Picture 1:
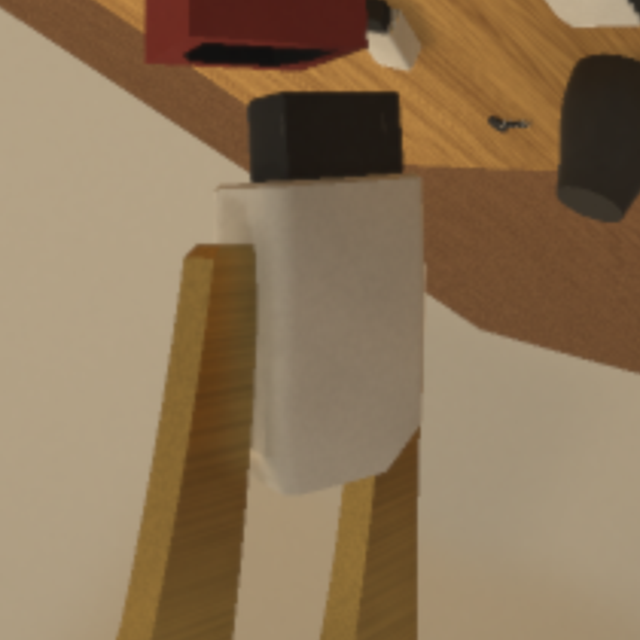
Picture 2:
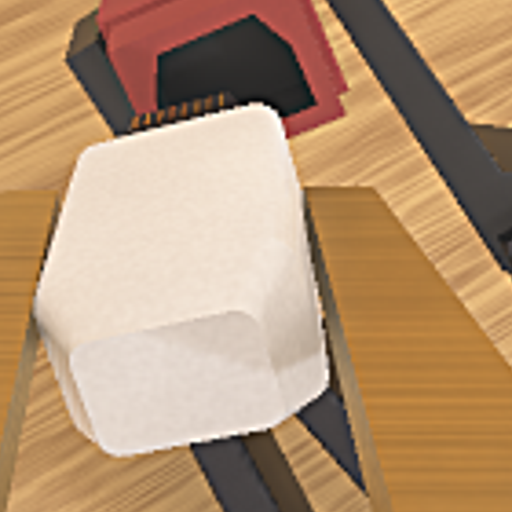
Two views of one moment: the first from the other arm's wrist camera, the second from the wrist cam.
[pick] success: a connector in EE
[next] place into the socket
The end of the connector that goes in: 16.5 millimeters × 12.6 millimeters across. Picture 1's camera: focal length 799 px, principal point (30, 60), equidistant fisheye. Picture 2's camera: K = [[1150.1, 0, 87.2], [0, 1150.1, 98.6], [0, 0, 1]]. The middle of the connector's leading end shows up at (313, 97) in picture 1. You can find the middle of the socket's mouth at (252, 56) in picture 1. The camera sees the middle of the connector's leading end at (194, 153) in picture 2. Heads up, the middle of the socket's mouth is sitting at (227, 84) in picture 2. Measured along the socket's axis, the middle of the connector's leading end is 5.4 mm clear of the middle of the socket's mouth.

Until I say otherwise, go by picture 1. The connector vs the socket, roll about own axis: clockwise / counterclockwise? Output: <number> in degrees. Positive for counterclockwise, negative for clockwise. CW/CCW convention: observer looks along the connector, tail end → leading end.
-7
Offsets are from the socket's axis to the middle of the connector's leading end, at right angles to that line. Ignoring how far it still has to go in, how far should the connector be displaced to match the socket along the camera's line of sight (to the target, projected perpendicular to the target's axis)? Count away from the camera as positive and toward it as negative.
+1 mm
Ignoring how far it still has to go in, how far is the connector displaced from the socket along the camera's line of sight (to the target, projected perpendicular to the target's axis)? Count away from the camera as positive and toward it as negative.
-1 mm
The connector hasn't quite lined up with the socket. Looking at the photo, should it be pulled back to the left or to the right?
It should be pulled back to the left.
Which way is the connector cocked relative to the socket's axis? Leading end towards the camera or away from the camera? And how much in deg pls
1° towards
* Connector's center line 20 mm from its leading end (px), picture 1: (320, 265)
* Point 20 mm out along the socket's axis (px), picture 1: (251, 220)
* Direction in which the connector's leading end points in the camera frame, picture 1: [-0.02, -0.99, 0.16]
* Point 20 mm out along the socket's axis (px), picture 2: (236, 147)
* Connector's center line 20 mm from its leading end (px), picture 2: (188, 233)
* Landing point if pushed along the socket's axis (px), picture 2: (193, 136)
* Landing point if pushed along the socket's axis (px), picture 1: (312, 52)
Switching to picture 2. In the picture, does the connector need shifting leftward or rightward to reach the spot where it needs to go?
It needs shifting rightward.
